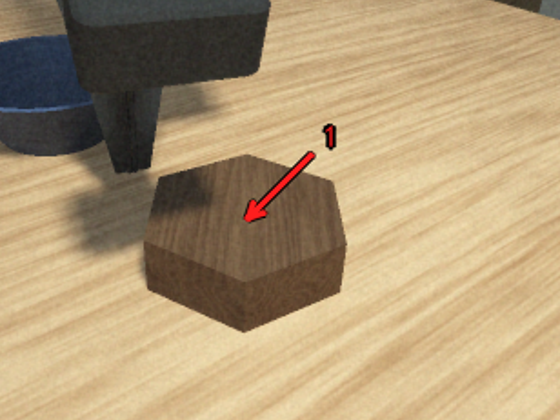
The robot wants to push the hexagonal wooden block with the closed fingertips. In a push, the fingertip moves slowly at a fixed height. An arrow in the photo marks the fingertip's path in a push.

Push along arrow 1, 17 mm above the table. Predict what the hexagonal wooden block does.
It slides along with almost no turn.
